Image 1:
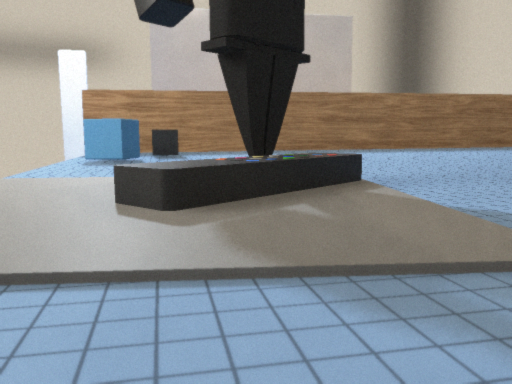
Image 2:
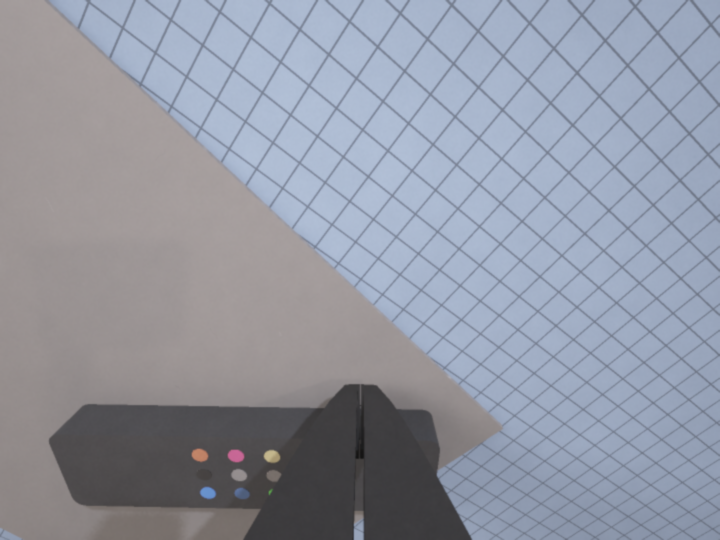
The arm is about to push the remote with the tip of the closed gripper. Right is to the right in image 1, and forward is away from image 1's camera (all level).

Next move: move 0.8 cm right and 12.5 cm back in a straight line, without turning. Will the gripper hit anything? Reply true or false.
true
